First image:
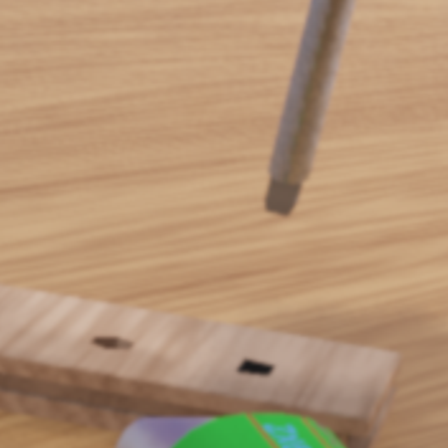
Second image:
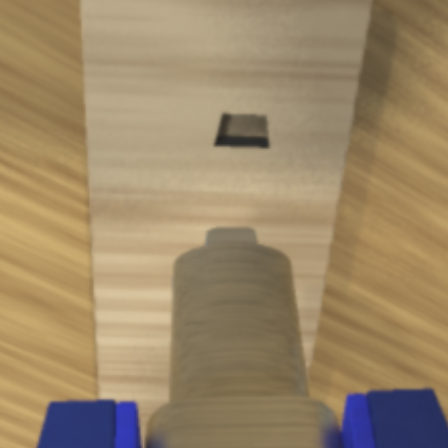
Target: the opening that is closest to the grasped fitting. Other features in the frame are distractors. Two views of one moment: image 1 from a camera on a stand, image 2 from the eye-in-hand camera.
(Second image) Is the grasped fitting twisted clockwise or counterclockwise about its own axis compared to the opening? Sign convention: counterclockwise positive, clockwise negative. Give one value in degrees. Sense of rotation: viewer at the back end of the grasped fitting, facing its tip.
4
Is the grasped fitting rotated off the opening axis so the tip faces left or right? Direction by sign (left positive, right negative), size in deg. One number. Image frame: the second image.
0
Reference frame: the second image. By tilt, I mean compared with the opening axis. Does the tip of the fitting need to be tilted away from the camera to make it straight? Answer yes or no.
no
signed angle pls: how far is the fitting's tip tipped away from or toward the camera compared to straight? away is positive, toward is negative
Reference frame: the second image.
+7°
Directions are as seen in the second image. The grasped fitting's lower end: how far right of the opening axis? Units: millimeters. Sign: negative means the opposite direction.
-2.4
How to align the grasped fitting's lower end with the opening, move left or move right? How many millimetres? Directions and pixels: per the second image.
2.4 mm right
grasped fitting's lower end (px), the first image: (278, 211)
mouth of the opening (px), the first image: (256, 368)
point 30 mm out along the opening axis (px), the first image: (280, 185)
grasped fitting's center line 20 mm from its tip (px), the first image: (310, 88)
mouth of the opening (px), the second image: (243, 131)
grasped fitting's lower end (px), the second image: (230, 239)
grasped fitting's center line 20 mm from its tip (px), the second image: (235, 332)
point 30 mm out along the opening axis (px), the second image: (251, 262)
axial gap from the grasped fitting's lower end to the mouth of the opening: 25.4 mm
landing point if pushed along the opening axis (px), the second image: (226, 131)
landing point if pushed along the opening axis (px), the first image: (258, 363)
